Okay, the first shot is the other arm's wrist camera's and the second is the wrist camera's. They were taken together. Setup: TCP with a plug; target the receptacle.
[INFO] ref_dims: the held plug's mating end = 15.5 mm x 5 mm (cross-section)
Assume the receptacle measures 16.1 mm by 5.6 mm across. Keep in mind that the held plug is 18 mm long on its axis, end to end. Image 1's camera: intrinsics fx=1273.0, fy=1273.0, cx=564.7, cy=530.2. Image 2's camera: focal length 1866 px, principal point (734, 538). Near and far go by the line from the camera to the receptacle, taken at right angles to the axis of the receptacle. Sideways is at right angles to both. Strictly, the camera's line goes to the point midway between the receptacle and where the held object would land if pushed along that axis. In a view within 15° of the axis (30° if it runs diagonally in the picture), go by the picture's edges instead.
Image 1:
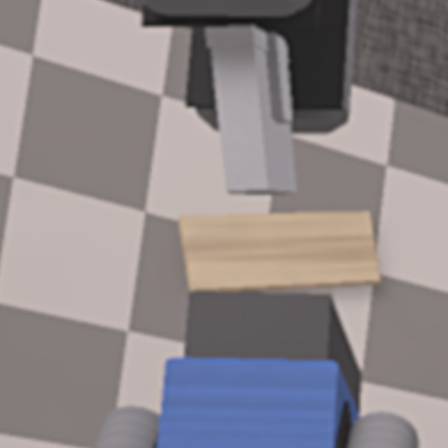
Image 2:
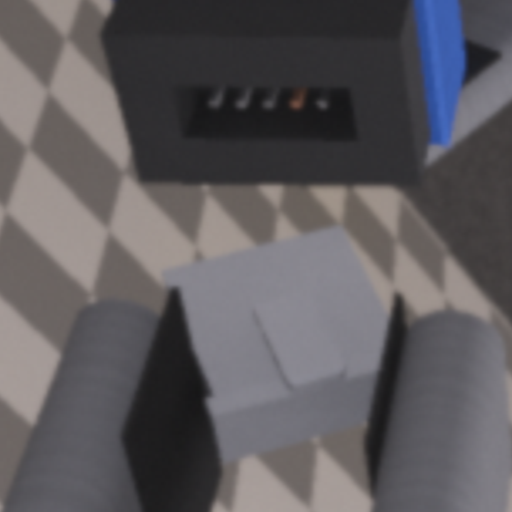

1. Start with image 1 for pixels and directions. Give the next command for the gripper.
Swing the plug's back end 10° right and 25° away from the camera, pivoting on its leading end. Turn it 2° counterclockwise, as seen from its back end. Move the plug 4 mm right and 1 mm away from the camera. Then slide it straight in.

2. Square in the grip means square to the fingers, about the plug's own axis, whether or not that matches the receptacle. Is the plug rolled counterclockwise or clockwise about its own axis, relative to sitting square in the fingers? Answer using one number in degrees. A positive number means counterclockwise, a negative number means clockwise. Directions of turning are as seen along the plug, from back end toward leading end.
-2

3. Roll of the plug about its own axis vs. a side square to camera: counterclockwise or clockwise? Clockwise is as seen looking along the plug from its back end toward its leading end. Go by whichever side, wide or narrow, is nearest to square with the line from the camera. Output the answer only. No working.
clockwise
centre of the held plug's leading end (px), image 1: (263, 193)
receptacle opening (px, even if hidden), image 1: (282, 335)
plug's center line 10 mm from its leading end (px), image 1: (255, 109)
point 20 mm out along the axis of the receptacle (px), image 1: (293, 186)
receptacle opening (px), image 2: (265, 113)
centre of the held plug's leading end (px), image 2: (255, 267)
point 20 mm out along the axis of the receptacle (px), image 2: (221, 251)
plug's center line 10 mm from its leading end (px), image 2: (290, 343)
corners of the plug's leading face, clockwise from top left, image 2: (160, 268), (340, 222), (345, 266), (170, 312)
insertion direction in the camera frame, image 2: [0.01, -0.73, 0.68]
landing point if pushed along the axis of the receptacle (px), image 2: (291, 144)
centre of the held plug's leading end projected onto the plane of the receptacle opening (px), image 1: (252, 329)

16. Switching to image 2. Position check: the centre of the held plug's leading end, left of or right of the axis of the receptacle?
right
